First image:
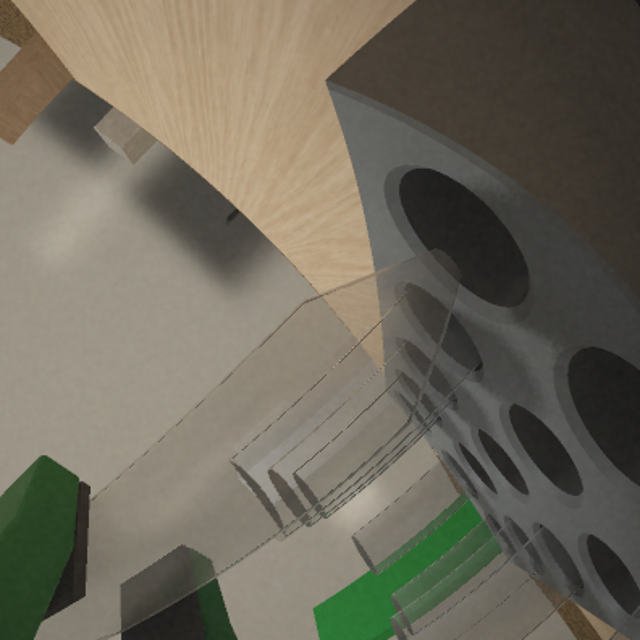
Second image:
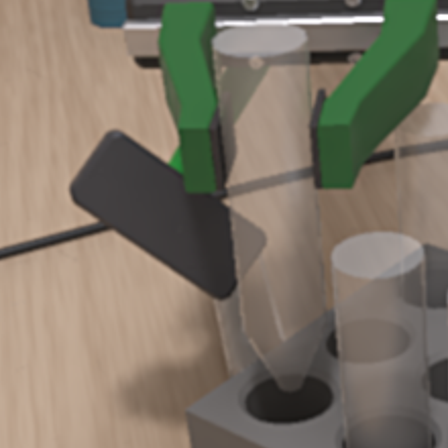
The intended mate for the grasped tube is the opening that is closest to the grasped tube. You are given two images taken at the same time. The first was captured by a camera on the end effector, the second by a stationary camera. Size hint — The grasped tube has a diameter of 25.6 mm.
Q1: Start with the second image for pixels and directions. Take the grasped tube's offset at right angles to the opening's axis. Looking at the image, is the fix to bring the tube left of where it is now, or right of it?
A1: The fix is to bring it left.
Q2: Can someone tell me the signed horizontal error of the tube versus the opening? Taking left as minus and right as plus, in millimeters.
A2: +0.9 mm
